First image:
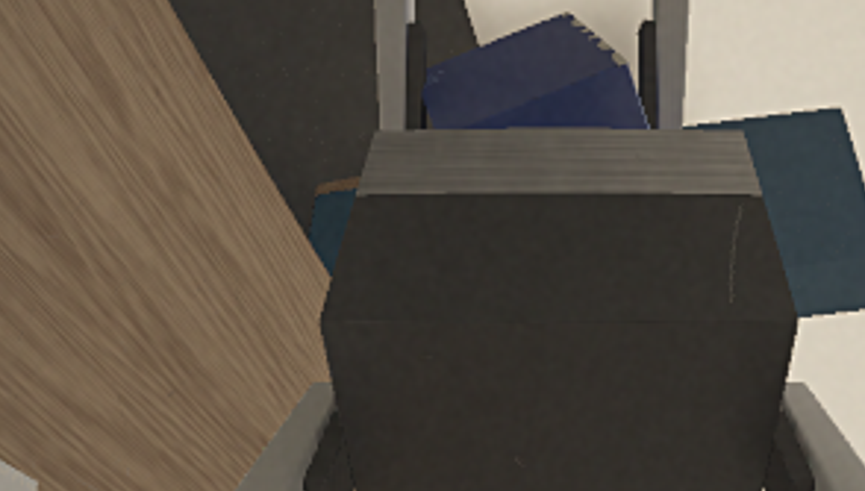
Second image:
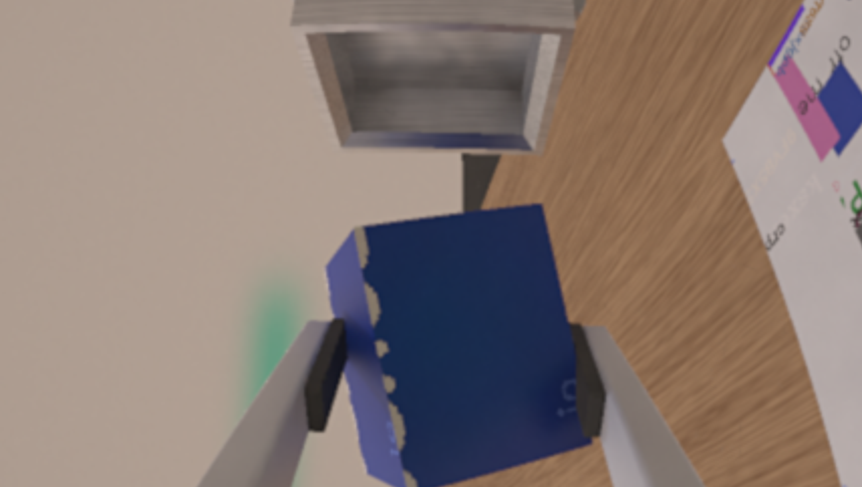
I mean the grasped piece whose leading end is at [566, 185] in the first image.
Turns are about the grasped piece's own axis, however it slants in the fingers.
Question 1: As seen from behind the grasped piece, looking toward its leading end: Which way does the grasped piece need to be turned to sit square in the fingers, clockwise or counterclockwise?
Counterclockwise
